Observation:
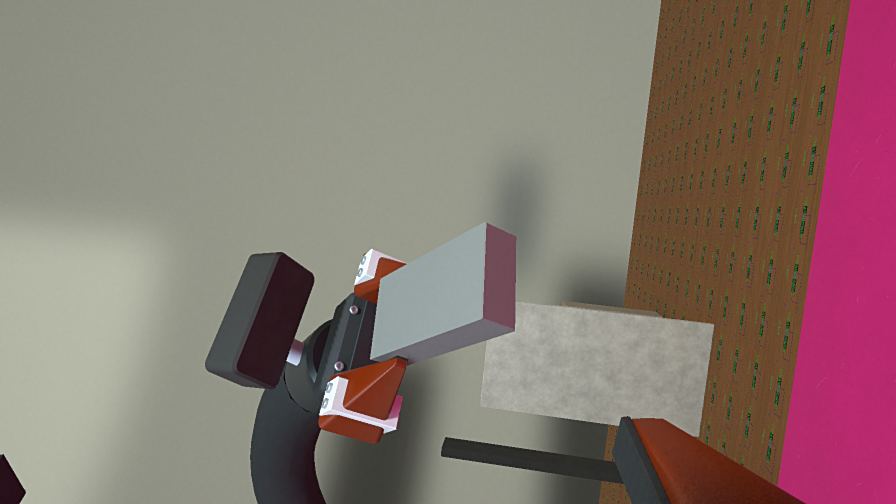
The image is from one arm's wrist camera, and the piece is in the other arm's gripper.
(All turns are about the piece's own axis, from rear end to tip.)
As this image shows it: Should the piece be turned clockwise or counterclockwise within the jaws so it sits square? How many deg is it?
clockwise, 6 degrees
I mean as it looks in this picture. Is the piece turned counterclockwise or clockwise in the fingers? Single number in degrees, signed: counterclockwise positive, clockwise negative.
6
